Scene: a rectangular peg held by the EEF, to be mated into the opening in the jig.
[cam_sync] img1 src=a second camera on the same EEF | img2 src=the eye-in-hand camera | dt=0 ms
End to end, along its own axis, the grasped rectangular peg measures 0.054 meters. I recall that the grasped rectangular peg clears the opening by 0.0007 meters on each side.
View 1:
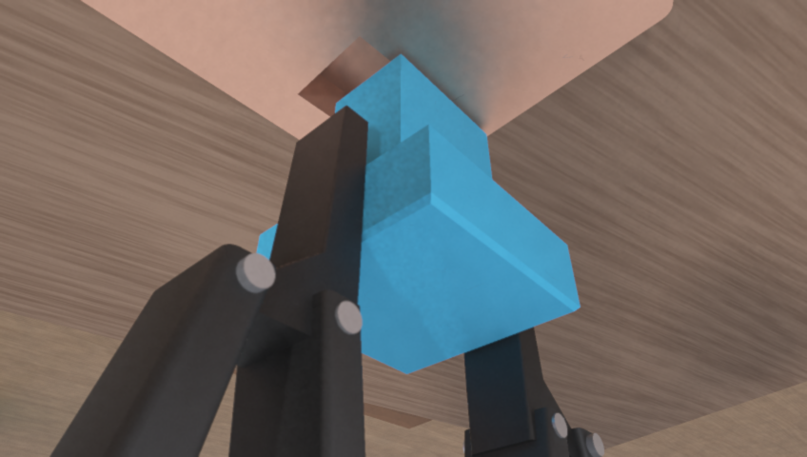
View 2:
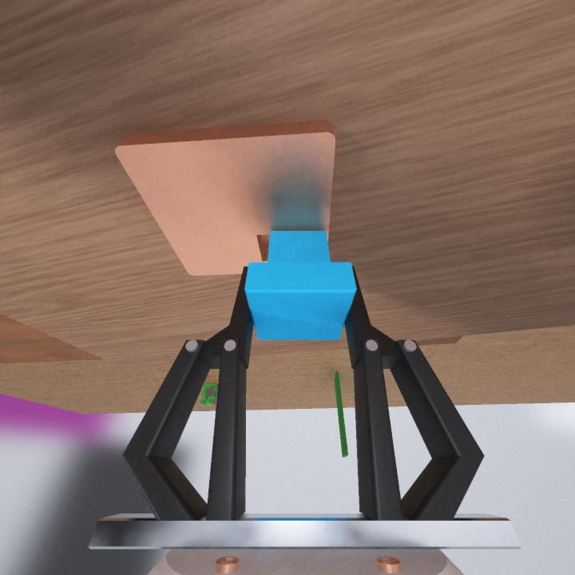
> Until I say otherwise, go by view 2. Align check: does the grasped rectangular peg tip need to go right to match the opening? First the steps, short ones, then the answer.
Tip at (297, 243), opening at (286, 247)
Gap along the axis ≈ 0.1 mm
Pushed straight in, it lands at (297, 242)
Its miss has a component of 11.7 px right
Scale that way ≈ 1.61 px/mm
Offset = 11.7 / 1.61 = 7.3 mm
So: no

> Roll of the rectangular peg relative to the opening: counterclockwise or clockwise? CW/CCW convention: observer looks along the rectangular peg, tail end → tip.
clockwise

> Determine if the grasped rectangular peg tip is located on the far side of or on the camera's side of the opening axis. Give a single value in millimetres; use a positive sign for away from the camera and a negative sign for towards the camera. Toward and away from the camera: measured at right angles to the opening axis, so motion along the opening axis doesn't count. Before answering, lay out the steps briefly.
View 2: tip at (297, 243), opening at (286, 247)
View 1: tip at (413, 115), opening at (381, 106)
Let g be the gap along the axis, d the offset away from view 2's camera, and s the offset to the right in view 2
s ≈ 7.3 mm
In view 2 it looks -3.1 mm out along the axis: 0.68 g + 0.74 d - 0.03 s = -3.1
In view 1 it looks 8.0 mm across the axis (right is positive): -0.71 d + 0.71 s = 8.0
Solving: g = 0.1 mm, d = -4.0 mm
So: -4.0

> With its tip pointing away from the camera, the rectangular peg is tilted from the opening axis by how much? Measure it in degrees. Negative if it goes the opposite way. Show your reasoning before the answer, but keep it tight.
Tip at (297, 243)
50 mm back along its center line: (299, 312)
If it were straight, that would be at (299, 312)
The difference has a component of 0.0 px away from the camera
At about 1.1 px/mm, that's 0.0 / 1.1 = 0.0 mm
Its tail end leans asin(0.0 / 50) = 0° that way
So: 0

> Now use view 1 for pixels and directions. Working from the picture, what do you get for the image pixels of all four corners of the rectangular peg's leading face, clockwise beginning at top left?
(343, 100), (400, 56), (479, 130), (423, 164)

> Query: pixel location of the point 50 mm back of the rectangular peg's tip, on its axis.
(415, 288)

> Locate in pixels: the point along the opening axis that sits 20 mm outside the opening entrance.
(379, 166)

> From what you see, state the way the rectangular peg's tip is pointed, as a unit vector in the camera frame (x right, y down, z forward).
[0.00, -0.79, 0.61]

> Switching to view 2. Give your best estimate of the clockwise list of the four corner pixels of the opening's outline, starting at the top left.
(256, 235), (313, 232), (312, 259), (262, 261)

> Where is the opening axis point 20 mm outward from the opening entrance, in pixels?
(285, 271)

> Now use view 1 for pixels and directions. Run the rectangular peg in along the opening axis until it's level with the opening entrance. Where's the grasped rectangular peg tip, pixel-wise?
(413, 115)

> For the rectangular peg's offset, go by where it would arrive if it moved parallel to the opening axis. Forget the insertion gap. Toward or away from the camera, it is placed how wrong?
Too far away from the camera

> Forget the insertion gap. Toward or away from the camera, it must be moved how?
Toward the camera
